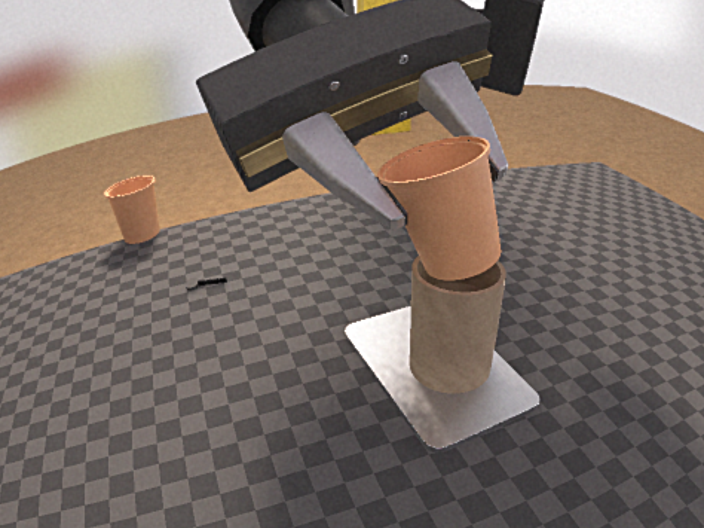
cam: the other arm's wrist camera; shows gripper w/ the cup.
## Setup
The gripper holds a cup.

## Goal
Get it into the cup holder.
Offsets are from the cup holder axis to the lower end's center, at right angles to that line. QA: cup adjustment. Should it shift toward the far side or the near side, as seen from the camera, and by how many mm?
Far side, 3.4 mm
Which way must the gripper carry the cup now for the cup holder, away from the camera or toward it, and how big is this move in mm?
Away from the camera, 3.4 mm.
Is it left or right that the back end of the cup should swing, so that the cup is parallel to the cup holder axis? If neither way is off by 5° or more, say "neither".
Right
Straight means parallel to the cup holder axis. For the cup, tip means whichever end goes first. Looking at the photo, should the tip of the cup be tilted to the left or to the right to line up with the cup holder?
To the left.
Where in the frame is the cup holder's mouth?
(459, 268)
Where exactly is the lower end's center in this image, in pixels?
(462, 257)
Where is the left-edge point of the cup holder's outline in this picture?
(417, 265)
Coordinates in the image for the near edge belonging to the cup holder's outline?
(457, 291)
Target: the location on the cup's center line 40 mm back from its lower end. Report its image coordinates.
(438, 175)
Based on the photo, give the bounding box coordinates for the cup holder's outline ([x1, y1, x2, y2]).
[417, 249, 500, 291]
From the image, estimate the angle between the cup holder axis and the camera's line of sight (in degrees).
59.8°
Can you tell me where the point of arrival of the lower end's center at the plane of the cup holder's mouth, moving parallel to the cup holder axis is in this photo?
(461, 272)
